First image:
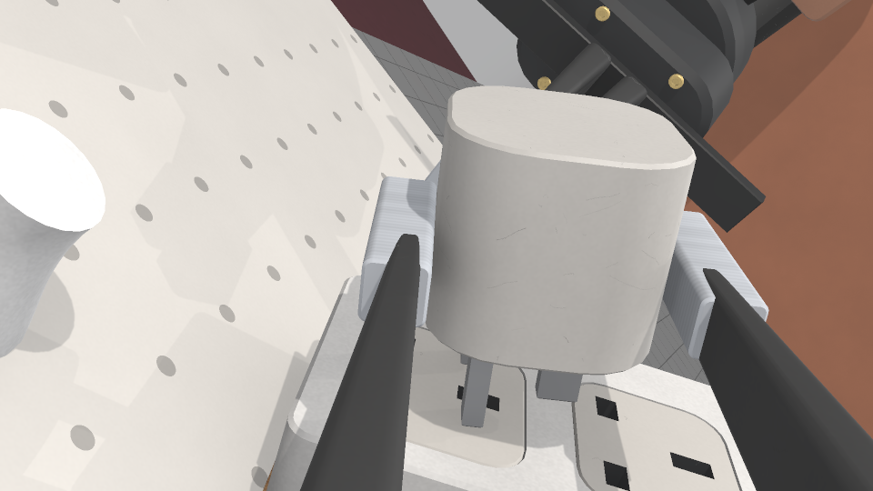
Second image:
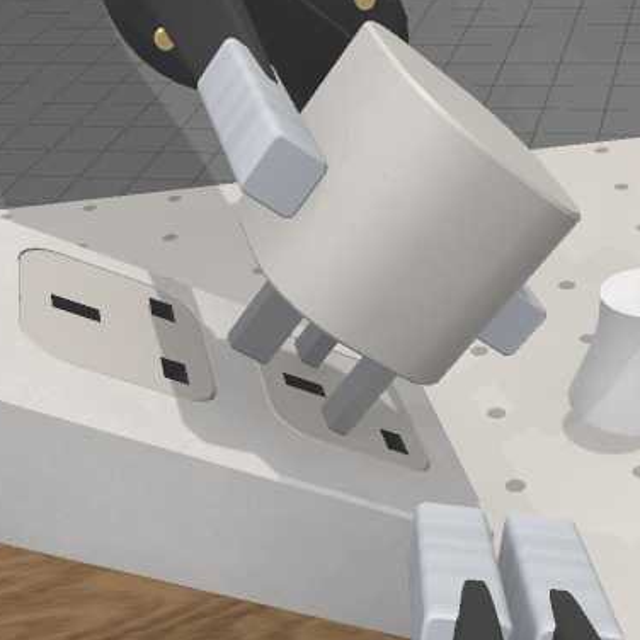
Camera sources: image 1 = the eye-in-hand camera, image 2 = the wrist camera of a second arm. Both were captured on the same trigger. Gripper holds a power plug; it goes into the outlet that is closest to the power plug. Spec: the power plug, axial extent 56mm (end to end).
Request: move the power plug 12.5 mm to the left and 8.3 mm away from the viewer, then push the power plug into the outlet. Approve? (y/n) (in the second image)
No. That move goes the wrong way. Swing the power plug's back end 10 degrees to the left and 3 degrees toward the viewer, pivoting on its tip. Turn it 4 degrees clockwise, as seen from its back end. Move the power plug 12.5 mm to the right and 8.3 mm away from the viewer. Then slide it straight in.
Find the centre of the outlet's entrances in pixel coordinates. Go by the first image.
[442, 386]
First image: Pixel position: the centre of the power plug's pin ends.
[518, 392]
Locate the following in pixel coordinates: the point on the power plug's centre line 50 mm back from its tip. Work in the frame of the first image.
[561, 152]
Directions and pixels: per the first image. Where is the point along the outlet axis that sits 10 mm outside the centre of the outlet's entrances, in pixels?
[457, 345]
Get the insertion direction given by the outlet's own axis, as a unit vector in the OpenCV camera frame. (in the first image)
[-0.29, 0.86, 0.41]
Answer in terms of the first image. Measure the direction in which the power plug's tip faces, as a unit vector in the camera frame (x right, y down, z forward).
[-0.12, 0.91, 0.39]
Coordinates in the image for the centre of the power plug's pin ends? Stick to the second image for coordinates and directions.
[278, 368]
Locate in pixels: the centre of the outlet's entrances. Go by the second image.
[338, 396]
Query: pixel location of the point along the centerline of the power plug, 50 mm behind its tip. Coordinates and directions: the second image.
[453, 145]
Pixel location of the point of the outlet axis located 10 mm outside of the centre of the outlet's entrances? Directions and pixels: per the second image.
[362, 353]
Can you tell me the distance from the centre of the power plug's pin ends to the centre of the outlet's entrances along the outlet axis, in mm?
2.6 mm
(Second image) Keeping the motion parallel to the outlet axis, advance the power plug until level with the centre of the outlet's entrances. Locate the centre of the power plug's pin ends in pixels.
[272, 380]
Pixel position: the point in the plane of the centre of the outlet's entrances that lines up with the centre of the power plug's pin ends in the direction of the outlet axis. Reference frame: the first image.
[513, 402]
